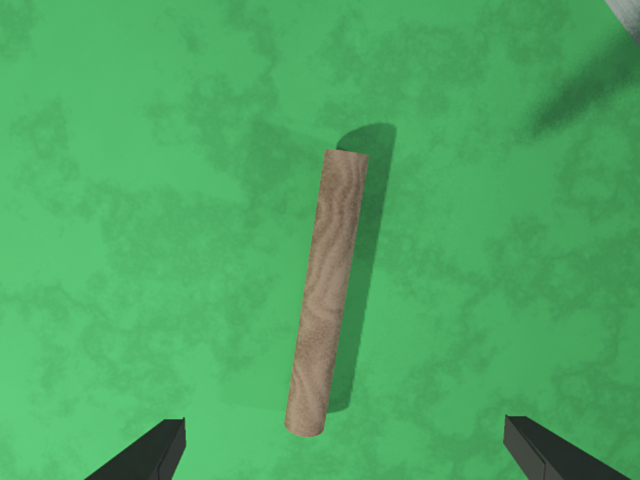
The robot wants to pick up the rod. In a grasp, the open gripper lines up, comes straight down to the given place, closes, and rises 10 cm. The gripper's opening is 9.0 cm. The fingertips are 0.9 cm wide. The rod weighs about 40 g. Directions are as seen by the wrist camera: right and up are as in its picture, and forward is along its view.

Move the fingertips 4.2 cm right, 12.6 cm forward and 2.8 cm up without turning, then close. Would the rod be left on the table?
Yes
